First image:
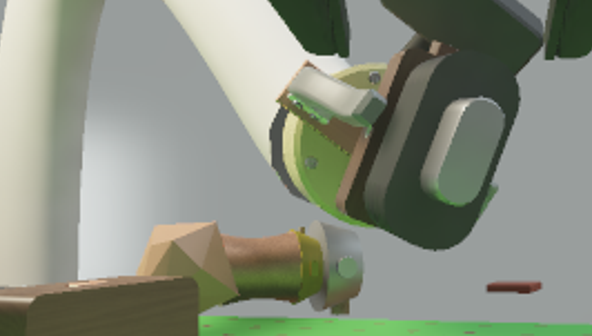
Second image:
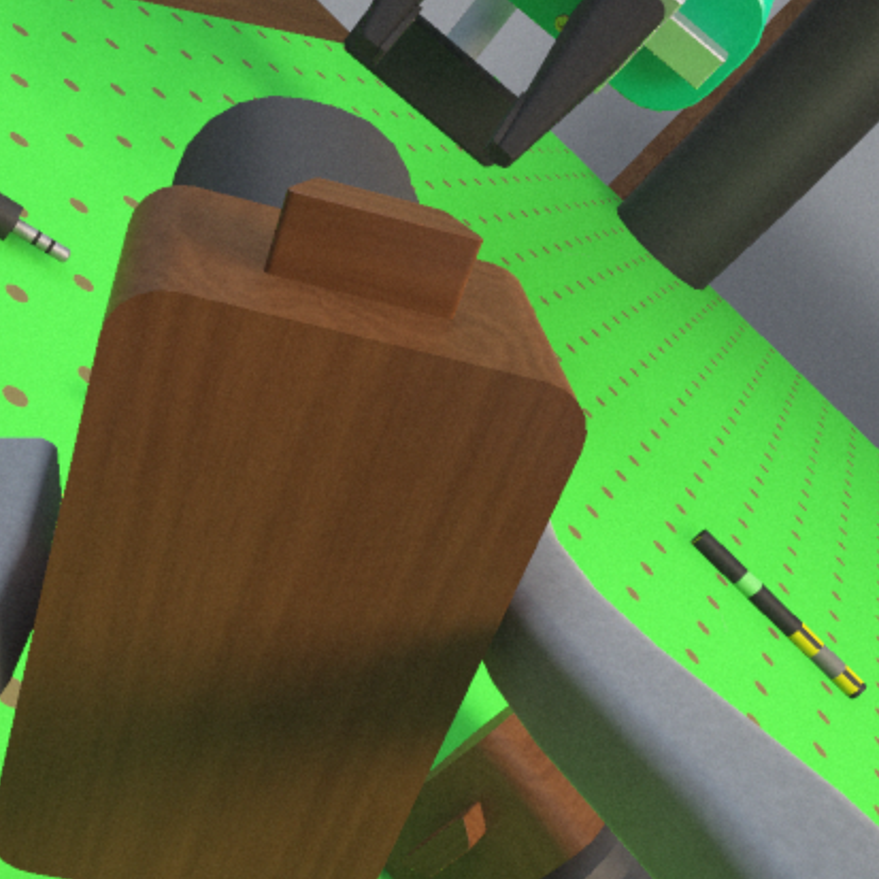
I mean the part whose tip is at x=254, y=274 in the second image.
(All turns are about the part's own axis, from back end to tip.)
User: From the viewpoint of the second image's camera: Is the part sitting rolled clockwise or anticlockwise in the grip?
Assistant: clockwise
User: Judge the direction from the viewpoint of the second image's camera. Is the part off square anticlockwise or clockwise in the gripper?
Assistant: clockwise
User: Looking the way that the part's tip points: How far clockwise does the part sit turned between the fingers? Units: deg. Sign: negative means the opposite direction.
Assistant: 15
